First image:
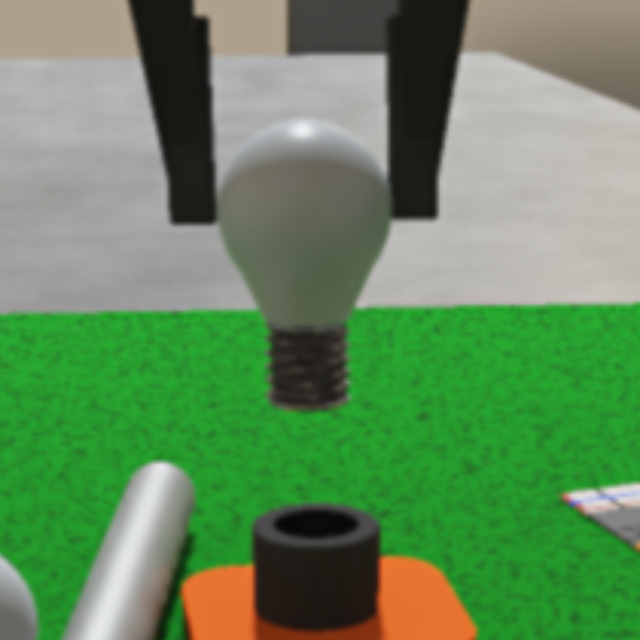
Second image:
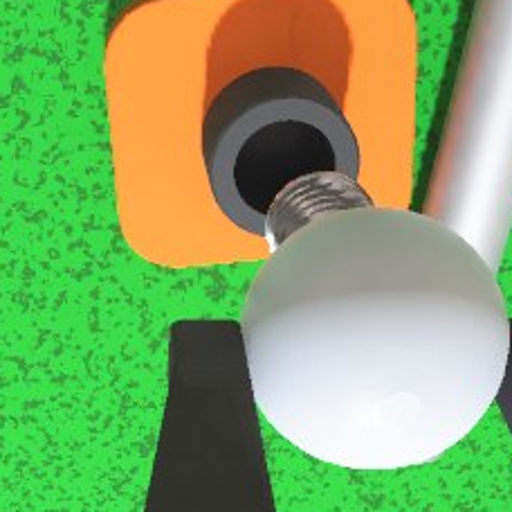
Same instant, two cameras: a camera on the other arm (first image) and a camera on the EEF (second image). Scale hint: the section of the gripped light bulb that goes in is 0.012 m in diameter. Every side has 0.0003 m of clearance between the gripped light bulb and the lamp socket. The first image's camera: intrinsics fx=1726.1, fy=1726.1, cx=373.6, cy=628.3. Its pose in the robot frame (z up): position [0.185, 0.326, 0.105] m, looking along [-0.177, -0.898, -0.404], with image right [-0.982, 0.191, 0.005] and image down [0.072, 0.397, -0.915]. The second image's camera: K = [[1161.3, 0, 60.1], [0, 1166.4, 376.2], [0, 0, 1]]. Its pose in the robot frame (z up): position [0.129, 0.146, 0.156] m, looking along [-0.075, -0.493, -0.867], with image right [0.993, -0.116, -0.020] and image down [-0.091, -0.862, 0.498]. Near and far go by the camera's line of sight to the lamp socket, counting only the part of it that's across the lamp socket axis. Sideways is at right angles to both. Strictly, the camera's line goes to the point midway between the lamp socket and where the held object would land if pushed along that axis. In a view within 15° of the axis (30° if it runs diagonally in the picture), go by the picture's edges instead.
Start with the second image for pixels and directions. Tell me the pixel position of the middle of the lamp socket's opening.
(284, 169)
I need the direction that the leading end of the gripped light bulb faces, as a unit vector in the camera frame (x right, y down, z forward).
[0.01, -0.52, 0.85]
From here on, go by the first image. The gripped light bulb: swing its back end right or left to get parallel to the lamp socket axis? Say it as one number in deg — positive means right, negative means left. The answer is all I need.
1
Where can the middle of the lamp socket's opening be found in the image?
(316, 523)
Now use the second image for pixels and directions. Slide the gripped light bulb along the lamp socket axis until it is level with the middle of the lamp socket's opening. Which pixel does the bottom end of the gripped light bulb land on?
(292, 162)
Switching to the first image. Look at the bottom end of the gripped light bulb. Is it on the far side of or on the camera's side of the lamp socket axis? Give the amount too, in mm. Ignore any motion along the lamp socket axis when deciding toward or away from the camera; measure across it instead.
1 mm to the camera's side
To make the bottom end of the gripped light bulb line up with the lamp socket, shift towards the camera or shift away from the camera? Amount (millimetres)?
1 mm away
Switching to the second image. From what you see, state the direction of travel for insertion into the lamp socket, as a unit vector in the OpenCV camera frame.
[0.02, -0.50, 0.87]
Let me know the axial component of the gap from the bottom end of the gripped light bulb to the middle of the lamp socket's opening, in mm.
18
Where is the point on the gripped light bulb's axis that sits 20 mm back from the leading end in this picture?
(356, 305)
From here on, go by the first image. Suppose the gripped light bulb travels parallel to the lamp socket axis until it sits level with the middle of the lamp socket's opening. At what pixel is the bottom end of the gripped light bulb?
(309, 526)
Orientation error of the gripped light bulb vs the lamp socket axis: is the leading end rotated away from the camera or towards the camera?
Towards
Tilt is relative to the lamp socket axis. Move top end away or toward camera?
toward
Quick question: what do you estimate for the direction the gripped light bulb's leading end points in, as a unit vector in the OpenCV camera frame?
[0.01, 0.93, 0.38]
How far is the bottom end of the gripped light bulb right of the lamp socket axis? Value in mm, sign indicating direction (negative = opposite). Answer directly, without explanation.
-1
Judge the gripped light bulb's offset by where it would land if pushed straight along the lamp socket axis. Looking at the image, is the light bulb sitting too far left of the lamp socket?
Yes
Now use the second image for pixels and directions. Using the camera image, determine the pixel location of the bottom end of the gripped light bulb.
(318, 219)
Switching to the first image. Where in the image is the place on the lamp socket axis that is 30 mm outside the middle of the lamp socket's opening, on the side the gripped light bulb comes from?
(314, 319)
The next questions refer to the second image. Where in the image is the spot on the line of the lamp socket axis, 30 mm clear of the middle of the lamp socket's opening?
(328, 271)
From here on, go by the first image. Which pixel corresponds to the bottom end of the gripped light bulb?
(308, 402)
